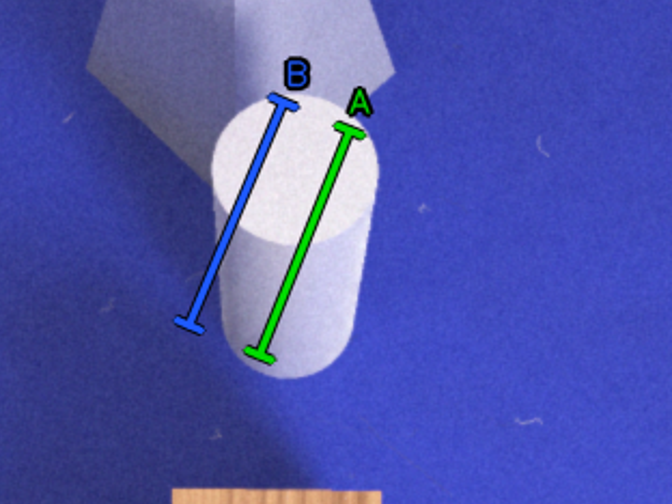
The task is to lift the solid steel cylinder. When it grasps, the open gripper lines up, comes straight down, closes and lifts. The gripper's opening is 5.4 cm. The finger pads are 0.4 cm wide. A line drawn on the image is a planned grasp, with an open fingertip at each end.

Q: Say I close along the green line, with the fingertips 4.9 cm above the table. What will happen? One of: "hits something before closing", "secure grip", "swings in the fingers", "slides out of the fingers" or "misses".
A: secure grip
